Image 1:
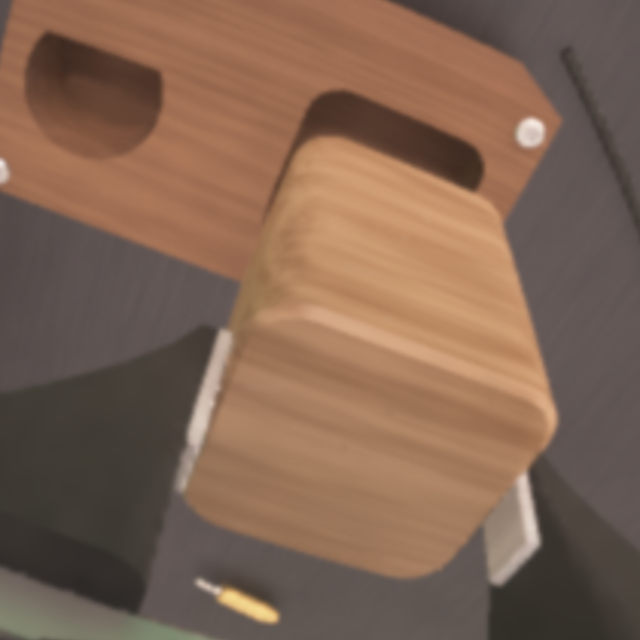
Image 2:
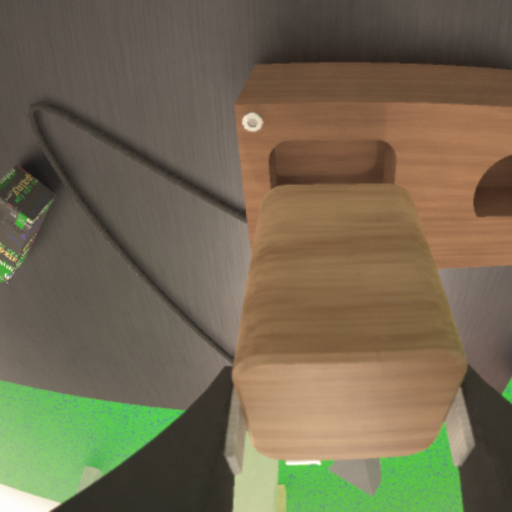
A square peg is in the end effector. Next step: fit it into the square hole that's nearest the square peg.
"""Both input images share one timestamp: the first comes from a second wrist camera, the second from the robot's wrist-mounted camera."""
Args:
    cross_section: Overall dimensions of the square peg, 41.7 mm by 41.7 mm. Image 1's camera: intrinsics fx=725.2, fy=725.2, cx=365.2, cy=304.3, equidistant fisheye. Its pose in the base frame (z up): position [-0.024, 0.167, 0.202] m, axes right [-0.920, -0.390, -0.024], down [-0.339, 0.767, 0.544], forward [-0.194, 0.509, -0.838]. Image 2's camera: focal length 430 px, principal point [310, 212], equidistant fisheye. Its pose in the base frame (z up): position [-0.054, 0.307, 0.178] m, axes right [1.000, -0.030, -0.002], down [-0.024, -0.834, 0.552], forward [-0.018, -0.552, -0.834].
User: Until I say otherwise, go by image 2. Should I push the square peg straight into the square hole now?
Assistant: Yes. It's lined up and straight, so push it straight in.
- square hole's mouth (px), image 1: [371, 196]
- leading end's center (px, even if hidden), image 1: [368, 257]
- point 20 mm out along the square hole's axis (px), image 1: [369, 237]
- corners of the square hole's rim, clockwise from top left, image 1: [319, 78], [496, 154], [415, 300], [253, 238]
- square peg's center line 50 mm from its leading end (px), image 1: [360, 436]
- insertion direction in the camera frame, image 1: [0.02, -0.54, 0.84]
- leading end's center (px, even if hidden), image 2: [336, 244]
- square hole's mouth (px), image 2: [332, 196]
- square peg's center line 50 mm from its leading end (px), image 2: [346, 393]
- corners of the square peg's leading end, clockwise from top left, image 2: [263, 187], [410, 185], [396, 291], [273, 294]
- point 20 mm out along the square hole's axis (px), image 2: [335, 230]
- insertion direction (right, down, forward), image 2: [0.00, -0.55, 0.83]
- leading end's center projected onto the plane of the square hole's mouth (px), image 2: [332, 195]
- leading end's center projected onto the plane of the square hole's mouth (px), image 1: [370, 197]
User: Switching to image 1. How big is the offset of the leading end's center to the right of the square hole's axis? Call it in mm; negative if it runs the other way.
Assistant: 0.0
